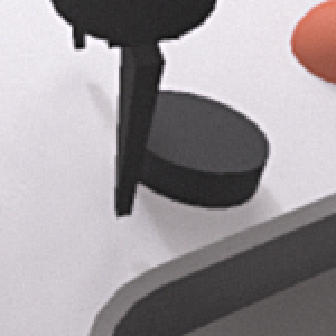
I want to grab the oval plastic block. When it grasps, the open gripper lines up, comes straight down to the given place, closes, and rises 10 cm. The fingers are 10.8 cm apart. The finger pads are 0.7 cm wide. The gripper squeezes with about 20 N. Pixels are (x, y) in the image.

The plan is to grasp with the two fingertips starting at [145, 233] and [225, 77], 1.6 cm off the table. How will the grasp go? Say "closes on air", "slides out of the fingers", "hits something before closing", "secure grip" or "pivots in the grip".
secure grip
